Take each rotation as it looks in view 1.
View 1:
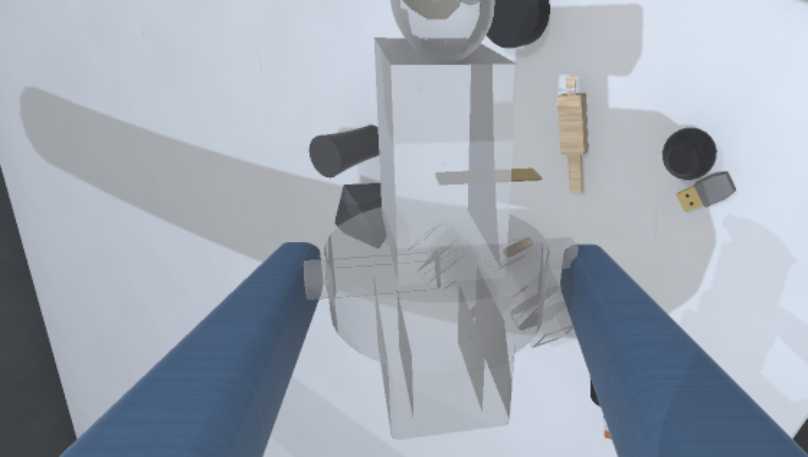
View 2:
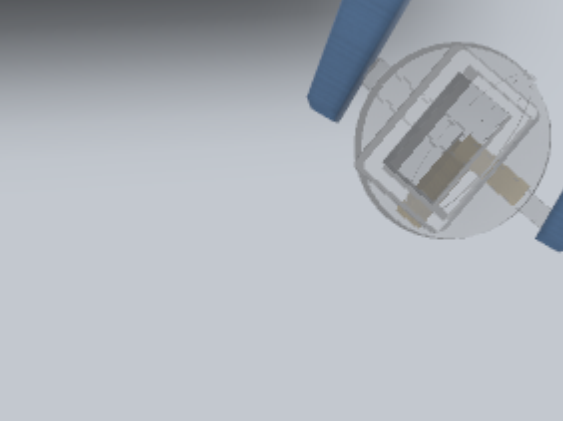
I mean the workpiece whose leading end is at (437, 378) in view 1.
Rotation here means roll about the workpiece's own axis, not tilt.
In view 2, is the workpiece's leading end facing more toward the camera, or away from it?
toward
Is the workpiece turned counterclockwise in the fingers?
yes
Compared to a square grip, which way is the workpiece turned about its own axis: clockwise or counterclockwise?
counterclockwise
